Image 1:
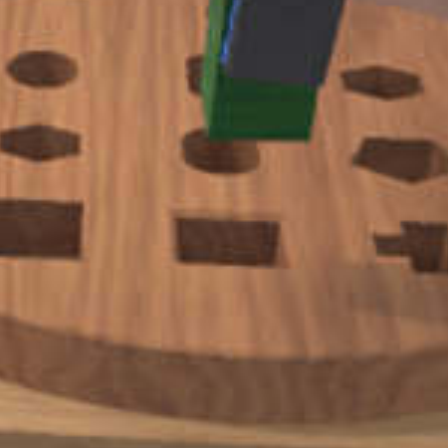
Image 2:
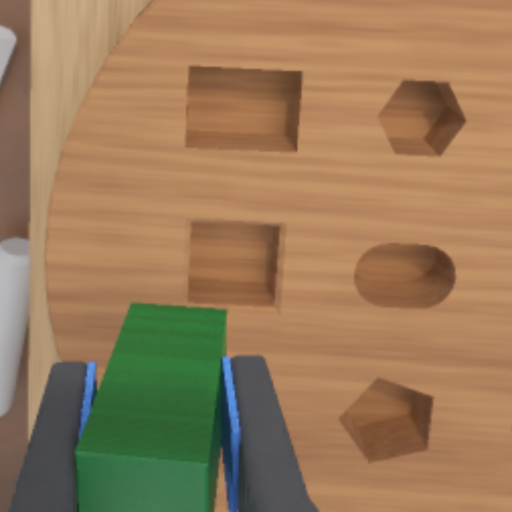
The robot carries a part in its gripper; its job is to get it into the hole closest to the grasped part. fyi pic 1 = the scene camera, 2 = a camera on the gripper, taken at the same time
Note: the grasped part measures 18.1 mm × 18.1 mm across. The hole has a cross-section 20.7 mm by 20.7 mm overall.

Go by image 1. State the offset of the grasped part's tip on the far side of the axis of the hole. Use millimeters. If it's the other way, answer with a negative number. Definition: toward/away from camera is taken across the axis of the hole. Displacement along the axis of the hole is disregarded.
-12
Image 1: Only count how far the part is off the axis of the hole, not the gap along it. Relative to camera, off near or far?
Near
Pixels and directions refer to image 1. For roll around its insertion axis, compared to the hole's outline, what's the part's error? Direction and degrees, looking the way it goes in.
Counterclockwise 3°
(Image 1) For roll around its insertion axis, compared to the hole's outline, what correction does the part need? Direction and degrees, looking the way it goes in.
Clockwise 3°
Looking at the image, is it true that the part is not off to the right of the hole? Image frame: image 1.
No
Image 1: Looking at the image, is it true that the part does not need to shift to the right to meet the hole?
Yes
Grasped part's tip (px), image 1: [253, 116]
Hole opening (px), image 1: [231, 237]
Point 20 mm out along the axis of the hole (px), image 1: [243, 143]
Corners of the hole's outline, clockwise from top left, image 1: [175, 211], [281, 216], [289, 265], [179, 260]
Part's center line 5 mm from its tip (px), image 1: [257, 92]
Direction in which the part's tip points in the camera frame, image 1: [0.02, 0.76, 0.65]
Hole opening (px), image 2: [233, 267]
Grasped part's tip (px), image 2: [179, 348]
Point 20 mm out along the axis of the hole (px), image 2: [237, 318]
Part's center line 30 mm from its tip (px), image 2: [149, 478]
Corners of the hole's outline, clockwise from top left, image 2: [191, 223], [280, 228], [274, 310], [187, 305]
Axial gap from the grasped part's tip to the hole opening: 31 mm
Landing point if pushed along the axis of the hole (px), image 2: [183, 264]
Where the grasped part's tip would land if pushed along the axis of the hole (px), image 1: [234, 265]
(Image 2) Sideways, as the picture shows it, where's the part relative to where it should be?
Too far left
